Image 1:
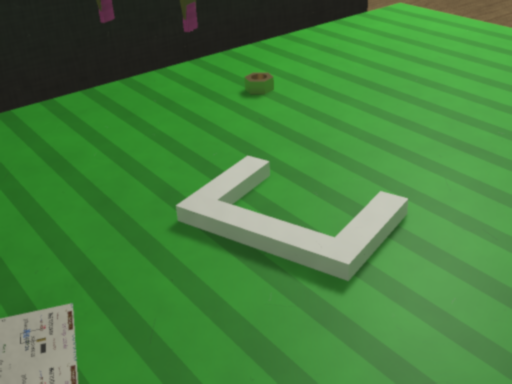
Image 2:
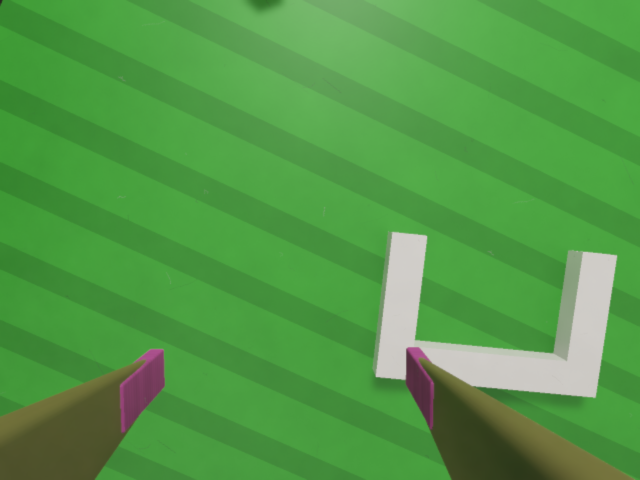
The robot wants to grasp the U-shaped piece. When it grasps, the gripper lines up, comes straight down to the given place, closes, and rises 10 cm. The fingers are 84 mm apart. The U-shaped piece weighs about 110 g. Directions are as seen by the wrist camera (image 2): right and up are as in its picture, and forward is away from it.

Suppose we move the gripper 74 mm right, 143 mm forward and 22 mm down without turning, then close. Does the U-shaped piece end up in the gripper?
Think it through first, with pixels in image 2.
Open fingertips: [346, 328] and [458, 328]
Their height above the table: 7 mm
Way in: clear.
The fingers overlap it by 8 mm from their tips.
Width at the pads: 26 mm
Once gripped, the pads press on it about 5° from head-on.
Weight: about 110 g
Center of mass: [488, 332], 71 mm horizontally from the middle of where it's gripped
The pads can hold that.
Answer: Yes.
